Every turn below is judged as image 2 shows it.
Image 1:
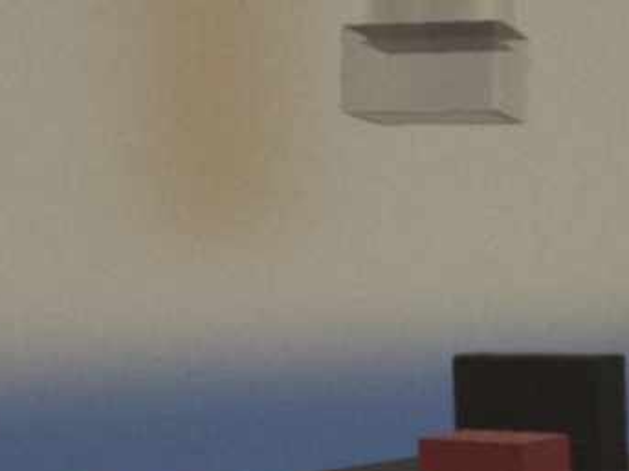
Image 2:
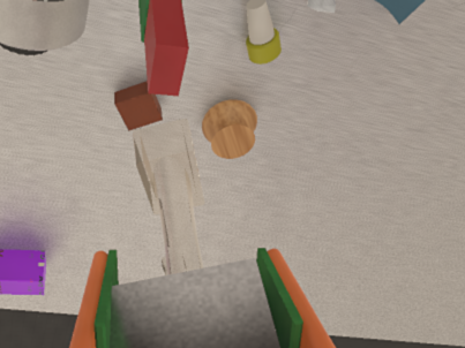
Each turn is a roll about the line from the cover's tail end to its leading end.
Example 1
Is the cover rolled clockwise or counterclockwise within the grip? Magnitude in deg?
counterclockwise, 11.6°
